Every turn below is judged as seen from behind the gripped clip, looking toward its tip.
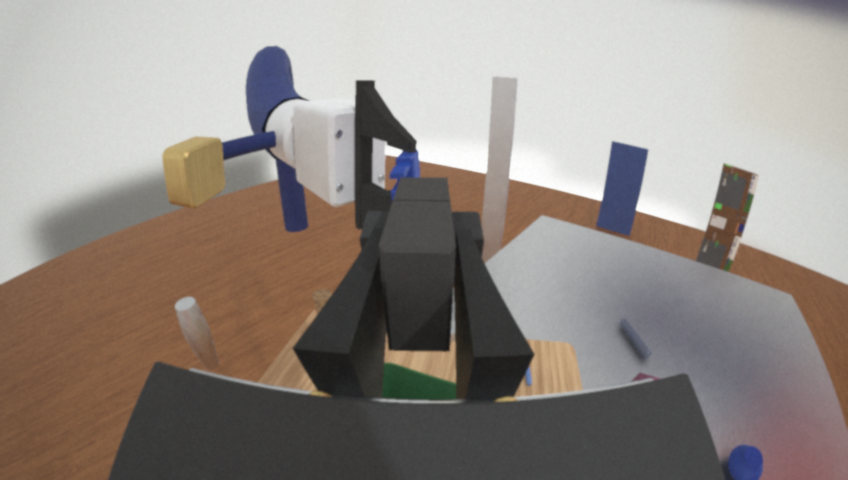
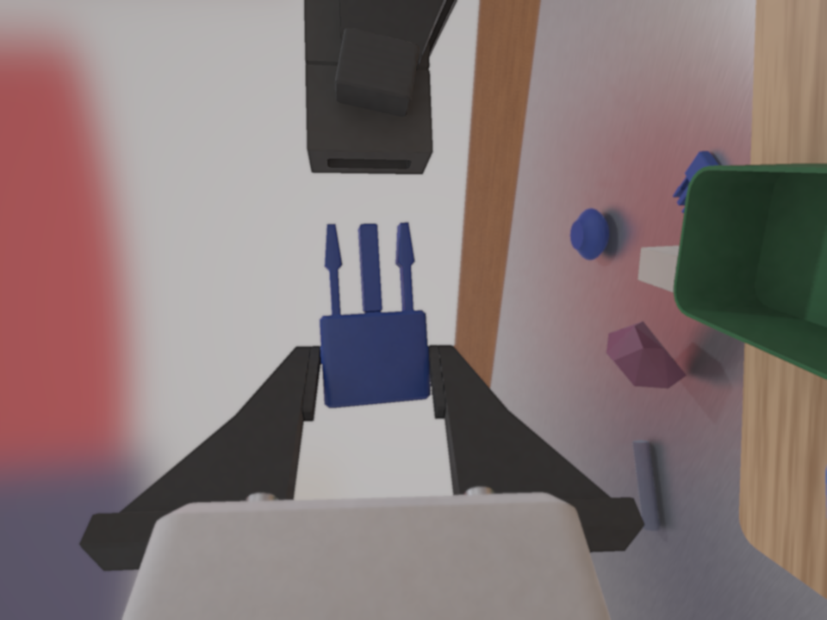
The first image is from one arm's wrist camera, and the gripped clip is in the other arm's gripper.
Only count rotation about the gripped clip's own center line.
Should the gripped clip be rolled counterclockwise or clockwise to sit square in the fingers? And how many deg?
counterclockwise, 7°
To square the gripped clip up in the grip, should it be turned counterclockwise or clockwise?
counterclockwise
